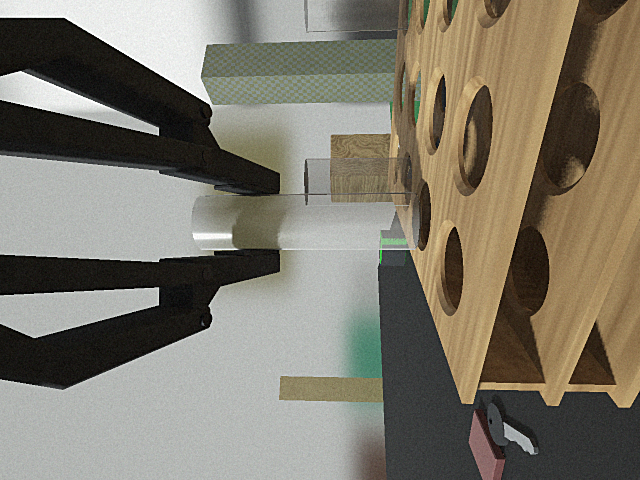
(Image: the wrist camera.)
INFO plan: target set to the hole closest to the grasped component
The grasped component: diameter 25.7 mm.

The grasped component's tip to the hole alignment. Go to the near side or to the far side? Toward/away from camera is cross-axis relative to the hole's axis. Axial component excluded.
near side

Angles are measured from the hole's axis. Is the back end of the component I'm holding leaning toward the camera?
No.

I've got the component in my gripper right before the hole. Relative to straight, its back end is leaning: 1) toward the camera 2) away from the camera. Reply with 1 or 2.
2
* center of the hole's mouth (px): [421, 214]
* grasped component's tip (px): [416, 221]
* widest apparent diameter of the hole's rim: 64 px
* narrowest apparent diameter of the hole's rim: 14 px
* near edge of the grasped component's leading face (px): [421, 221]
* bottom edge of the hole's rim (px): [421, 246]
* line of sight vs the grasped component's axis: 80.1°
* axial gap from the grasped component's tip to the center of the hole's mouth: 1.6 mm
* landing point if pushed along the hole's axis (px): [420, 221]
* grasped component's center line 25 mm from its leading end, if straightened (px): [359, 221]
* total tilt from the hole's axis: 1.9°
